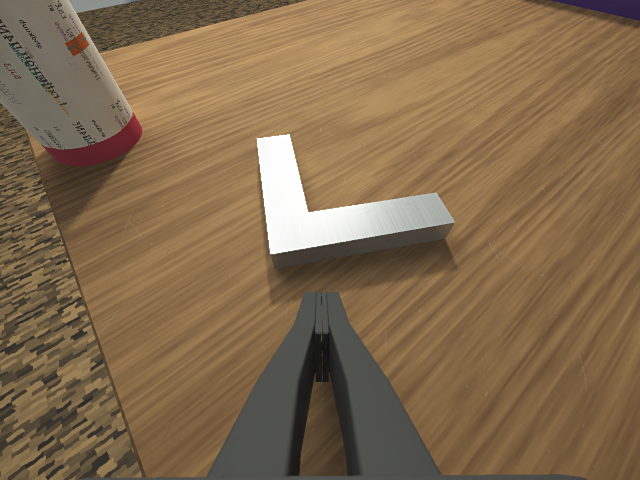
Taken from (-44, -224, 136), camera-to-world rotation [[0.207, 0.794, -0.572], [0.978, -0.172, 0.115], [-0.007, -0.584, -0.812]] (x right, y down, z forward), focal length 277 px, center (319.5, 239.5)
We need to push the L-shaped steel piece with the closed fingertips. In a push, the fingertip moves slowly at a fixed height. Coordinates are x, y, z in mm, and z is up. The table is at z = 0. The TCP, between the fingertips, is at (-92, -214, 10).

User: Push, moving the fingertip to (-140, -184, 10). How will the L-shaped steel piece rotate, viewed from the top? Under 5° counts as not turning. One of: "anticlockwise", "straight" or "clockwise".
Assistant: anticlockwise

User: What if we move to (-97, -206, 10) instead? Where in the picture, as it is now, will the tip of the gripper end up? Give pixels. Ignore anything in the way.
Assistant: (335, 298)
